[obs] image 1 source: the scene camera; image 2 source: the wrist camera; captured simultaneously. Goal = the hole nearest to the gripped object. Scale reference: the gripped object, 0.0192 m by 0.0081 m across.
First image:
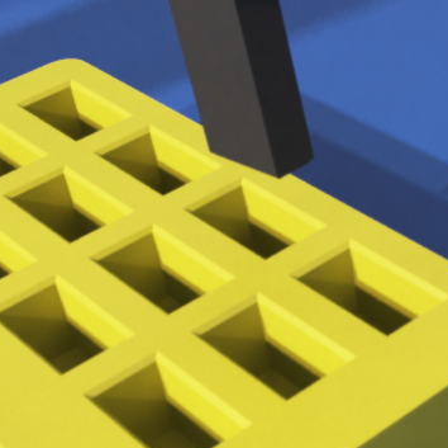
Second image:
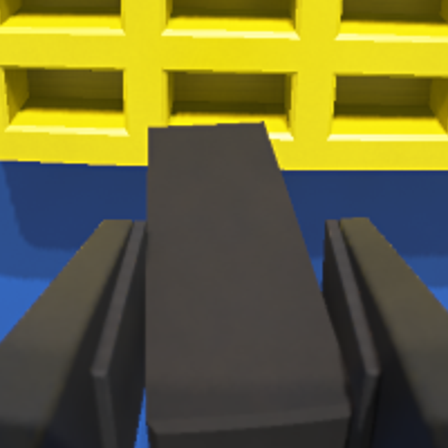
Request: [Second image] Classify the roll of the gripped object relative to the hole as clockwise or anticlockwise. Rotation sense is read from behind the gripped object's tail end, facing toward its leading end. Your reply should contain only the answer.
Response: anticlockwise
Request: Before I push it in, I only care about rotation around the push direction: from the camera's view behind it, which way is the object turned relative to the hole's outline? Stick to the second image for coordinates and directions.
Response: Counterclockwise
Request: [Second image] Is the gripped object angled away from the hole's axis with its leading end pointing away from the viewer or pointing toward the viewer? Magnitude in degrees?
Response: away, 1°
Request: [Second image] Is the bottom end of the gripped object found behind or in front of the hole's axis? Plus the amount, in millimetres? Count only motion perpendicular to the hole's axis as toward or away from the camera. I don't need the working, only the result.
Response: behind, 1.9 mm
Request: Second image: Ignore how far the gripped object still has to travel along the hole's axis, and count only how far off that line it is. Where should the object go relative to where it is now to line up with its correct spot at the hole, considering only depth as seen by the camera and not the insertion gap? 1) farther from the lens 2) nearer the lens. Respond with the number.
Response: 2
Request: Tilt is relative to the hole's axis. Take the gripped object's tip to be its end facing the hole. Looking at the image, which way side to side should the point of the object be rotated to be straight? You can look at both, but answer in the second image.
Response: Right
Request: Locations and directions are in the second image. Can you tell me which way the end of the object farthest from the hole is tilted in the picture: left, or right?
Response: Right
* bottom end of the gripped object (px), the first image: (262, 159)
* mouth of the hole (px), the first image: (252, 216)
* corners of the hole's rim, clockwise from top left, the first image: (188, 208), (241, 180), (319, 225), (265, 256)
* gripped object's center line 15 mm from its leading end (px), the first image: (241, 78)
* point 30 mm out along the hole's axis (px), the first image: (223, 64)
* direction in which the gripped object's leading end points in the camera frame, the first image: [0.17, 0.83, 0.54]
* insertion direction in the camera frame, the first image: [0.09, 0.79, 0.60]
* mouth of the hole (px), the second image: (228, 105)
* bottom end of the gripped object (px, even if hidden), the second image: (206, 143)
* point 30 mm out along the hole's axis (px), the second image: (226, 188)
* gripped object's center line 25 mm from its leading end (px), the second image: (218, 224)
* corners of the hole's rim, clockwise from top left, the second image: (165, 73), (293, 76), (289, 135), (166, 132)
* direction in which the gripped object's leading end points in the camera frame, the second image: [-0.09, -0.35, 0.93]
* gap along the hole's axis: 12.4 mm
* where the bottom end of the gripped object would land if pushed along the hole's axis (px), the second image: (209, 113)
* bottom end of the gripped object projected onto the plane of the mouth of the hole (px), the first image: (272, 219)
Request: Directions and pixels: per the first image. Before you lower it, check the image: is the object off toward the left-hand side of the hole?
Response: No
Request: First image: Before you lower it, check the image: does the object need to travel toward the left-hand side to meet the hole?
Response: Yes
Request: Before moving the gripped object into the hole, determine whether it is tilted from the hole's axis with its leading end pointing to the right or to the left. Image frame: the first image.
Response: right
